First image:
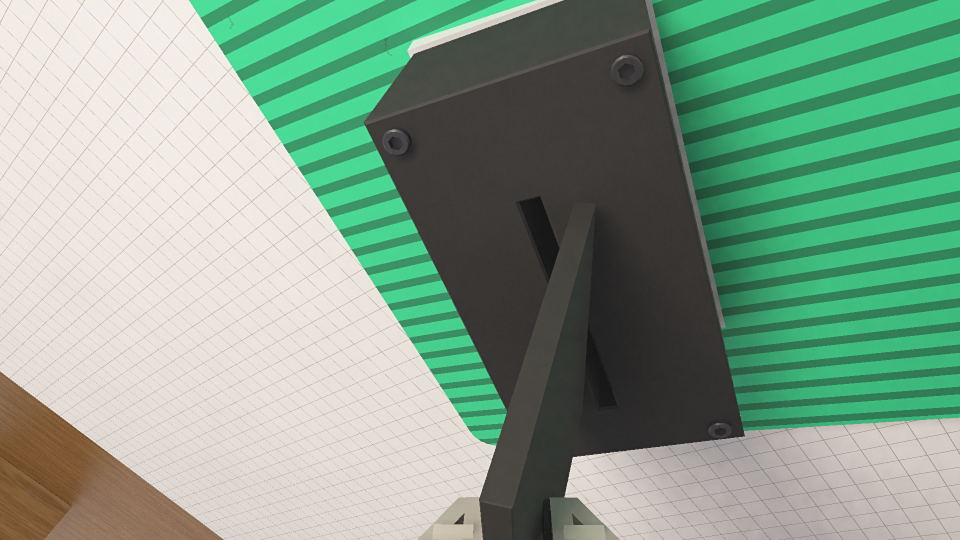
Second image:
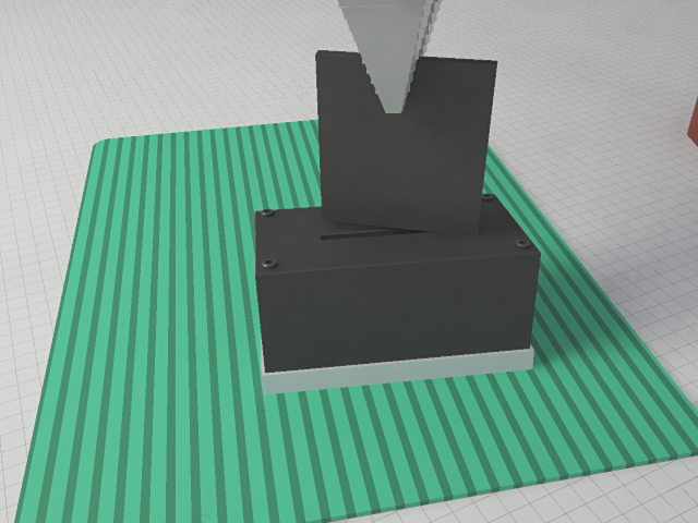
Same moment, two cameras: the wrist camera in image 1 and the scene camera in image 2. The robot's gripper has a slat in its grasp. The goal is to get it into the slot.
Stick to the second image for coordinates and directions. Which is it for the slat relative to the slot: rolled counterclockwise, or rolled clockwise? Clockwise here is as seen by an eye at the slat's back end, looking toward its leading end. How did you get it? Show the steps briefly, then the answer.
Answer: Across its leading end, its midline runs from (323,218) to (477,233)
Matched to the slot, that would run from (321,231) to (475,219)
So it's rolled about 19° clockwise
Answer: clockwise

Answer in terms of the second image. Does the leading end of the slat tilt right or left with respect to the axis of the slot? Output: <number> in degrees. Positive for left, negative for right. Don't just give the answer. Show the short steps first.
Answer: Leading end at (398,225)
30 mm back along its center line: (401,160)
If it were straight, that would be at (399,156)
The difference has a component of 1.8 px right
At about 2.59 px/mm, that's 1.8 / 2.59 = 0.7 mm
Its back end leans asin(0.7 / 30) = 1° that way, so its leading end points left
Answer: 1

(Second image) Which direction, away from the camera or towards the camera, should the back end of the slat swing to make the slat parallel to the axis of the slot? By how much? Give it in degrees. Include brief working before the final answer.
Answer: If it were straight, the slat would be seen about 65° from end-on
It's seen about 57° from end-on
Its back end leans 65 - 57 = 8° towards the camera, so its leading end points away from the camera
Answer: 8° away

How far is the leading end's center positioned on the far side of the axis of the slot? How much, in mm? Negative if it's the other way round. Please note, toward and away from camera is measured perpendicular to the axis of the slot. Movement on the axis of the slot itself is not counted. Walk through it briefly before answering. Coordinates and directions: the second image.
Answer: The second image: leading end at (398,225), slot at (399,231)
The first image: leading end at (579,318), slot at (572,315)
Let g be the gap along the axis, d the offset away from the second image's camera, and s the offset to the right in the second image
s ≈ -0.2 mm
In the second image it looks 2.2 mm out along the axis: 0.9 g + 0.43 d = 2.2
In the first image it looks 1.5 mm across the axis (right is positive): 0.99 d + 0.14 s = 1.5
Solving: g = 1.7 mm, d = 1.5 mm
Answer: 1.5

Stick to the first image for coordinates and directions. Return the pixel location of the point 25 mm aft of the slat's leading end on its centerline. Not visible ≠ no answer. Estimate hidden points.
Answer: (559,399)

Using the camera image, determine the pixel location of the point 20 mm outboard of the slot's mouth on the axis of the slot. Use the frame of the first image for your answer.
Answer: (569,375)

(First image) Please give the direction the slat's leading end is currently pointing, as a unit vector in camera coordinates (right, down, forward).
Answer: [0.28, -0.60, 0.75]

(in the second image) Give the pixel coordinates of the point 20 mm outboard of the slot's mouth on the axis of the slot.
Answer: (399,185)

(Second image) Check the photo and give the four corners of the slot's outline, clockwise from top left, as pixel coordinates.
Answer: (320,234), (474,223), (477,227), (321,239)

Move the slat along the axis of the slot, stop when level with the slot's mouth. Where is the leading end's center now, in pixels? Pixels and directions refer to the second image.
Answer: (398,229)

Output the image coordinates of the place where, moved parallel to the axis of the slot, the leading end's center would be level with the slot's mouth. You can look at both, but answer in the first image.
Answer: (579,314)

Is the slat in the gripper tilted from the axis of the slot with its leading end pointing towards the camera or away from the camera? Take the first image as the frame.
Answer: towards
